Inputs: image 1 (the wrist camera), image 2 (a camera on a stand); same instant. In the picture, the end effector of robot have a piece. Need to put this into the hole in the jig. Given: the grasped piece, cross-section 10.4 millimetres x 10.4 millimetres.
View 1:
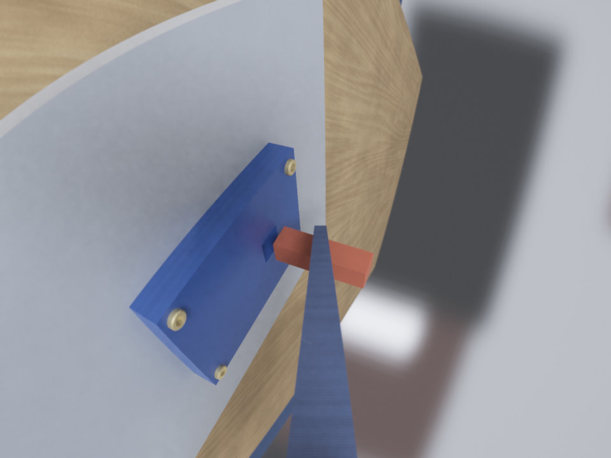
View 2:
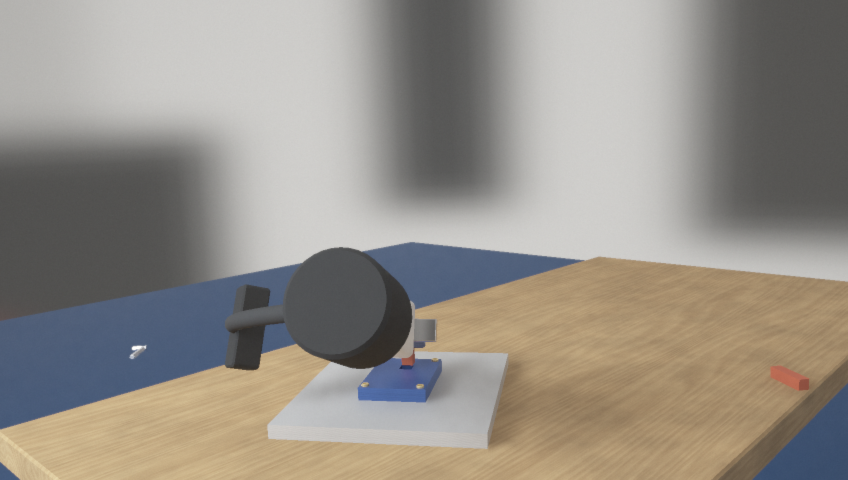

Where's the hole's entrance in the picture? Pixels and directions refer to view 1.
(270, 244)

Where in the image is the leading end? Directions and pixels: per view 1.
(279, 243)

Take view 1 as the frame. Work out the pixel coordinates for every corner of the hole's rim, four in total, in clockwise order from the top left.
(276, 224), (279, 243), (265, 263), (261, 245)

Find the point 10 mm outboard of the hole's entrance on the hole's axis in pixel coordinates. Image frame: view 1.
(292, 252)

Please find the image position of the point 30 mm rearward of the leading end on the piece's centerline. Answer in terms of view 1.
(348, 264)

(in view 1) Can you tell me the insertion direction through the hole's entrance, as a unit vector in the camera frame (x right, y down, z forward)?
[-0.91, -0.29, 0.31]

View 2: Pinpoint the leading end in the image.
(408, 363)

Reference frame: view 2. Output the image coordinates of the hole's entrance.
(406, 367)

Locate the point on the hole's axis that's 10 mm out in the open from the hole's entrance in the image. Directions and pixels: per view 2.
(405, 356)

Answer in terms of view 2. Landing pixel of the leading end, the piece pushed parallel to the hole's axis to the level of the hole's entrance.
(408, 366)

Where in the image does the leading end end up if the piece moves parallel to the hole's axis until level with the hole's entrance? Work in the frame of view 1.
(274, 241)

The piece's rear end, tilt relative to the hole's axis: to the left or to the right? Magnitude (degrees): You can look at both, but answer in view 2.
0°

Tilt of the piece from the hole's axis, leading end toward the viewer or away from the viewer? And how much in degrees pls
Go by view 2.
toward, 1°

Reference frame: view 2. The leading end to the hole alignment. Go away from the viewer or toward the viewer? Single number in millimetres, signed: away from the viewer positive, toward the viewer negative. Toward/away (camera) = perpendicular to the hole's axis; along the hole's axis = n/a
-2.6

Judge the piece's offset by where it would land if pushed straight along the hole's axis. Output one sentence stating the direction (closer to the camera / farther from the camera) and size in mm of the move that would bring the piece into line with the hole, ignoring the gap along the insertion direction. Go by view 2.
Move it 2.6 mm closer to the camera.

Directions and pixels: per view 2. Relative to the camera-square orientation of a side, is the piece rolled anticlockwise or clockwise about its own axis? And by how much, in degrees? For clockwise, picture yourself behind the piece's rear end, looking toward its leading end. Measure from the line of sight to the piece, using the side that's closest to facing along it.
Can't tell exactly from this view: probably between 49° clockwise and 6° clockwise. A closer look or another angle would help.

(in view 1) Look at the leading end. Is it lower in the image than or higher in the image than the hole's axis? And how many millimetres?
higher, 1.7 mm

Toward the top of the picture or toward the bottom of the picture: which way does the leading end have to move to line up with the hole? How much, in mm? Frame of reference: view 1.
down, 1.7 mm
